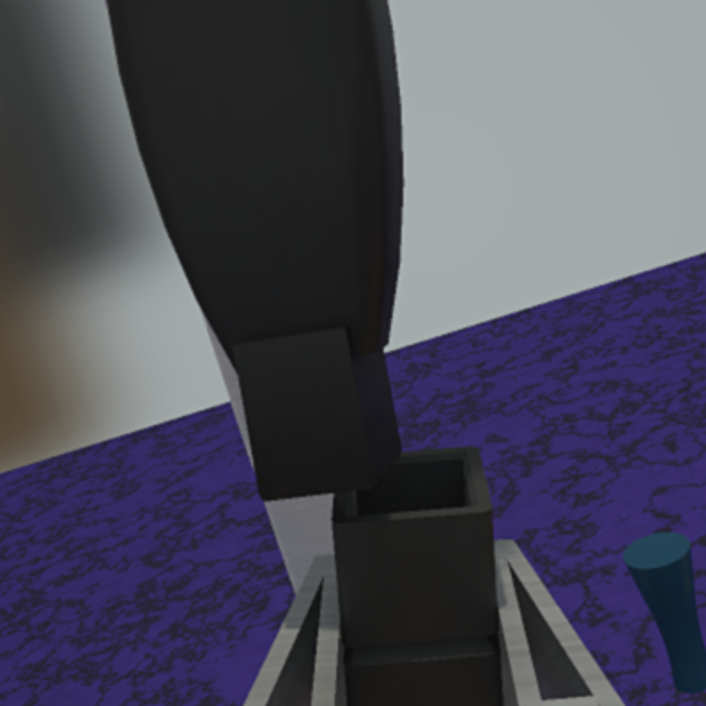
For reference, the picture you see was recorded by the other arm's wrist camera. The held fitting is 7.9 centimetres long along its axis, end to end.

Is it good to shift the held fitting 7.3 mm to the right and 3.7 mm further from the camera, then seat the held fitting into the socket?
Not yet. Swing the held fitting's tail end 5.8° to the right and 11.1° nearer to the camera, pivoting on its tip. Twist it 14.0° anticlockwise, as seen from its tail end. Then make that move, and slide it straight in.

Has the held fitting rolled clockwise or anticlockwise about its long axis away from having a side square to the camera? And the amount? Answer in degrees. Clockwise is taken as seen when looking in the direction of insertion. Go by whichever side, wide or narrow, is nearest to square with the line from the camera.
Clockwise, 20.0°
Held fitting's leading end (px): (334, 478)
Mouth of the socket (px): (409, 482)
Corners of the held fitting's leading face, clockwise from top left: (264, 501), (301, 469), (399, 457), (372, 488)
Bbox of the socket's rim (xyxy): [351, 453, 472, 513]
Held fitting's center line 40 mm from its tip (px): (260, 66)
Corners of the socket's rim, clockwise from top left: (353, 462), (462, 453), (472, 503), (351, 513)
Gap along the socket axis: 2.8 mm
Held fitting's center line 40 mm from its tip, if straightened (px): (299, 57)
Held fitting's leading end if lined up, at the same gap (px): (407, 455)
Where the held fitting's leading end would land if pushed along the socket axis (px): (337, 506)
